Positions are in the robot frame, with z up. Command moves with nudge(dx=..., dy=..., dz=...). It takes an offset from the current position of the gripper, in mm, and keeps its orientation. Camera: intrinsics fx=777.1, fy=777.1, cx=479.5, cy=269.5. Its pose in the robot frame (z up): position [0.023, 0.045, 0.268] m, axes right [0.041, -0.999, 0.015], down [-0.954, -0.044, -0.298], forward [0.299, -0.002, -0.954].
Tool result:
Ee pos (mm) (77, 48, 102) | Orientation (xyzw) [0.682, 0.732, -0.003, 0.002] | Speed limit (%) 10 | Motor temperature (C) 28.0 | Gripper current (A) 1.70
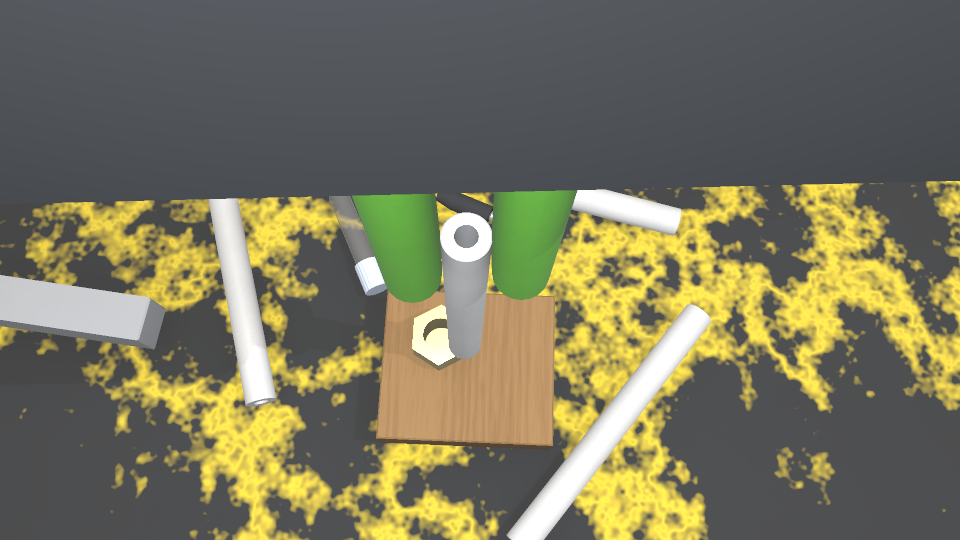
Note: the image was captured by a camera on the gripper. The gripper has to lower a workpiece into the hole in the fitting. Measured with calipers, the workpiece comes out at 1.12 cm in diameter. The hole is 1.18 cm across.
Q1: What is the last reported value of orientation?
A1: [0.682, 0.732, -0.003, 0.002]

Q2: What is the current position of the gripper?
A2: (77, 48, 102)

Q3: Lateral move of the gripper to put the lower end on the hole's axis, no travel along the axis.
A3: nudge(dx=3, dy=9, dz=0)
